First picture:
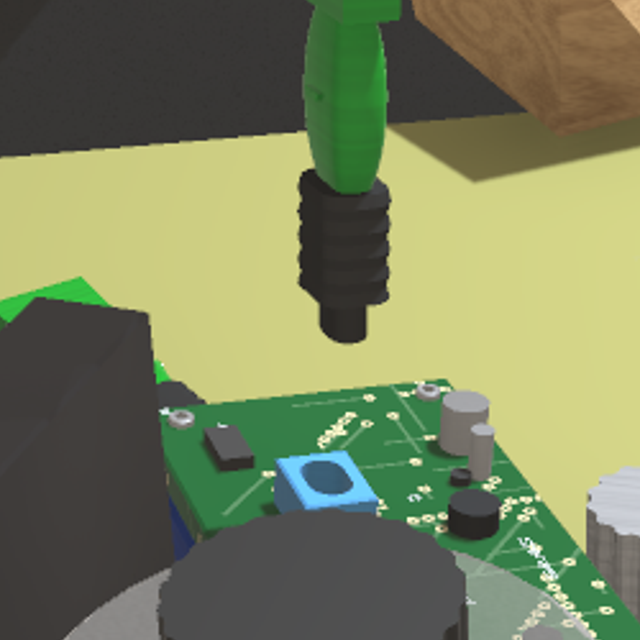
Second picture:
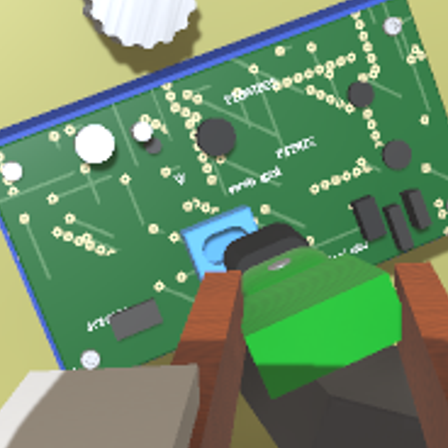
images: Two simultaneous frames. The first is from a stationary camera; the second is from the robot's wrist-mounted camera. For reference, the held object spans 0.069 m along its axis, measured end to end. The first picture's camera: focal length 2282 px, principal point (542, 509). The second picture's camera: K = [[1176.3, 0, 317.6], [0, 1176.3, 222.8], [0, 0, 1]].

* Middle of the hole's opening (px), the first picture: (326, 477)
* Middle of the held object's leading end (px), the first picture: (342, 332)
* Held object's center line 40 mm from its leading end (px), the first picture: (345, 52)
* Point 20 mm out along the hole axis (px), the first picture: (333, 355)
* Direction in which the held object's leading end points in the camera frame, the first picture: [-0.05, 0.89, 0.45]
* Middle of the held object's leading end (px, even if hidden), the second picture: (259, 252)
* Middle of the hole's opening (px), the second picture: (226, 245)
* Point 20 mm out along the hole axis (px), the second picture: (244, 256)
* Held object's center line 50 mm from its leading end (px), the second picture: (304, 306)
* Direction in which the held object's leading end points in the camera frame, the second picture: [-0.18, -0.13, 0.98]
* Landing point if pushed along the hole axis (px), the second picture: (236, 239)
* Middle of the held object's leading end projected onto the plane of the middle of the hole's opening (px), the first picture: (333, 484)

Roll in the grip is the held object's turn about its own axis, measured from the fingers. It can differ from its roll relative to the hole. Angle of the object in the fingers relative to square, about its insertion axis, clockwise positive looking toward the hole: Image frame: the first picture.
-20.3°

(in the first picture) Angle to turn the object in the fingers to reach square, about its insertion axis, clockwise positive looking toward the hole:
+20.3°

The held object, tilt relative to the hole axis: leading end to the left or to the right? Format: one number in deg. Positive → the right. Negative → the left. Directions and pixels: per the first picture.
2.7

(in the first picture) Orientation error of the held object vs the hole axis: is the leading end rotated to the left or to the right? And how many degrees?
Right, 2.7°

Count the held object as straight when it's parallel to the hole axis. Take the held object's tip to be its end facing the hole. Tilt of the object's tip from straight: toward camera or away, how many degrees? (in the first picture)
Toward, 3.9°

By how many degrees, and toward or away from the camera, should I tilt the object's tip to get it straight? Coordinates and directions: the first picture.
3.9 degrees, away from the camera.

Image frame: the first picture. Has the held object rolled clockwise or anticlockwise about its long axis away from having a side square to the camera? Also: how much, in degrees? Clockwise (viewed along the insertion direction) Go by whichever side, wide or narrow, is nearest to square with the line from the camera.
Anticlockwise, 21.6°

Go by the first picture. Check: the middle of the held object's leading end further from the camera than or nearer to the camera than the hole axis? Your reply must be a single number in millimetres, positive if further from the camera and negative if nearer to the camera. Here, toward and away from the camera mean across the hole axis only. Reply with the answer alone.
-1.9

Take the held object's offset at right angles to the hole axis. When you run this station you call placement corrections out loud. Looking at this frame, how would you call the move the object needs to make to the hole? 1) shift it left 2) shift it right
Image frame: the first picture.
1

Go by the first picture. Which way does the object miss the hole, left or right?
right

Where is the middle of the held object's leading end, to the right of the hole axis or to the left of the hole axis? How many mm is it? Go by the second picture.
Right, 1.9 mm

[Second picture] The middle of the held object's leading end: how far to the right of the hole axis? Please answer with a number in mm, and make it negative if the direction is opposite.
1.9
